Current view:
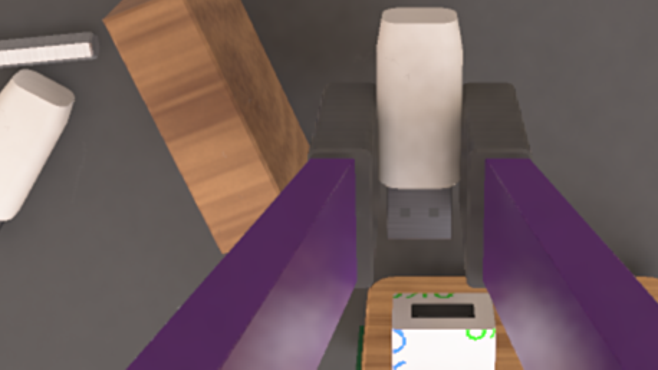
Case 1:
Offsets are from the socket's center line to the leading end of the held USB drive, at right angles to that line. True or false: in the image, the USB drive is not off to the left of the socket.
False
